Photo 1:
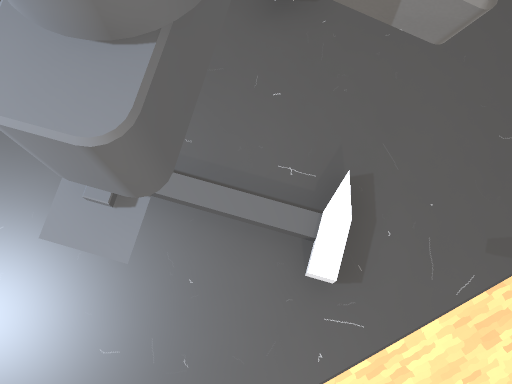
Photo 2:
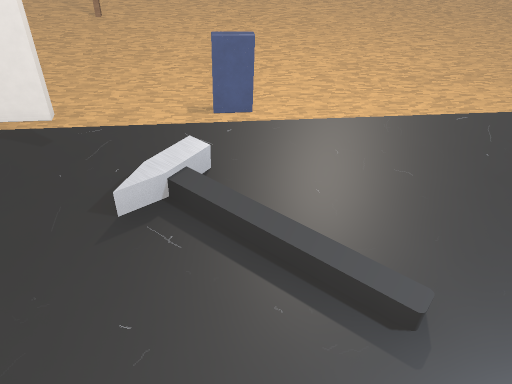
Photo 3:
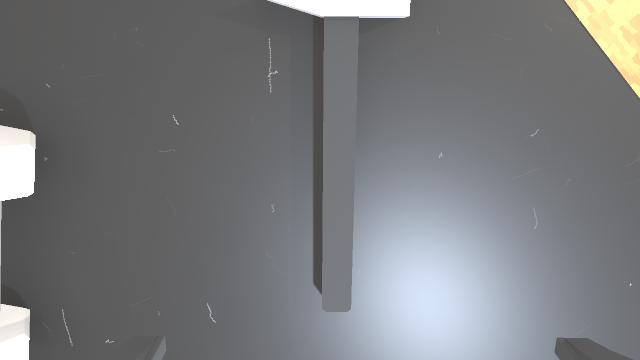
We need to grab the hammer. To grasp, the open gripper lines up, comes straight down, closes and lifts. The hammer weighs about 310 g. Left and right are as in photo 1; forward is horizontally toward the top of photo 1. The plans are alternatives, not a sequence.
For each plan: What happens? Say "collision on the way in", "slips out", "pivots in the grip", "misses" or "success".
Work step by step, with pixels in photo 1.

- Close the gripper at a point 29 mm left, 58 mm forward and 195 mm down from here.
Open fingertips: (159, 189) and (196, 80)
Their height above the table: 2 mm
Way in: a finger hits the hammer at (154, 184).
Answer: collision on the way in

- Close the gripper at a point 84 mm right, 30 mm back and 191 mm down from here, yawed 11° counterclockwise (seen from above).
Open fingertips: (311, 299) and (317, 173)
Their height above the table: 6 mm
Way in: clear.
The fingers overlap it by 16 mm from their tips.
Width at the pads: 52 mm
Once gripped, the pads press on it about 10° from head-on.
Weight: about 310 g
Center of mass: (314, 229), 12 mm horizontally from the middle of where it's gripped
The pads can hold that.
Answer: success

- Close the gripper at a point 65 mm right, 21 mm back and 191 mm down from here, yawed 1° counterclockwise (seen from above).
Open fingertips: (274, 284) and (305, 164)
Their height above the table: 7 mm
Way in: clear.
The fingers overlap it by 10 mm from their tips.
Width at the pads: 19 mm
Once gripped, the pads press on it head-on.
Weight: about 310 g
Center of mass: (314, 229), 20 mm horizontally from the middle of where it's gripped
The pads can hold that.
Answer: success
